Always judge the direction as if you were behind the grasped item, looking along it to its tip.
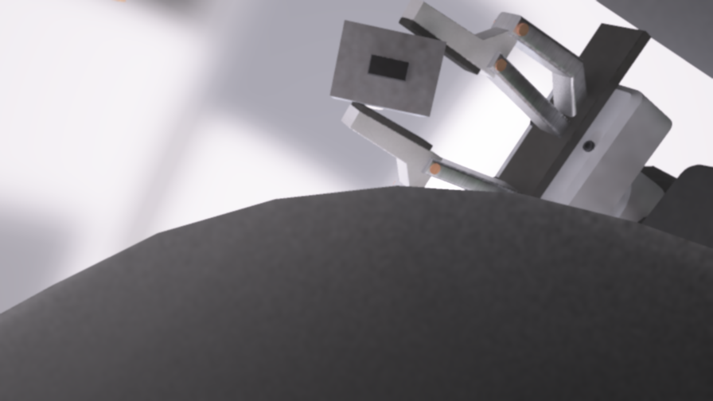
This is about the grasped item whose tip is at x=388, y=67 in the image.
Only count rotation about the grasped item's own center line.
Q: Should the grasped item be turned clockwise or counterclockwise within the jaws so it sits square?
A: counterclockwise
